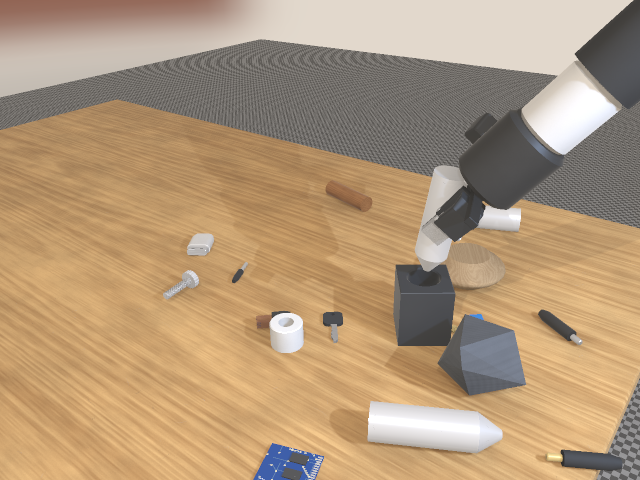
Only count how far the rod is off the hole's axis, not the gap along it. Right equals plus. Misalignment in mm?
2.1 mm
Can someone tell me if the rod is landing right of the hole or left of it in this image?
It's landing right of it.
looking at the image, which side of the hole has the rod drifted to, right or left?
right
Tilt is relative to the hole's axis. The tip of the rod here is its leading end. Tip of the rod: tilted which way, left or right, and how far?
8.4° to the left
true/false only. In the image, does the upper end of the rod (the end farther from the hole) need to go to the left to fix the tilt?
true
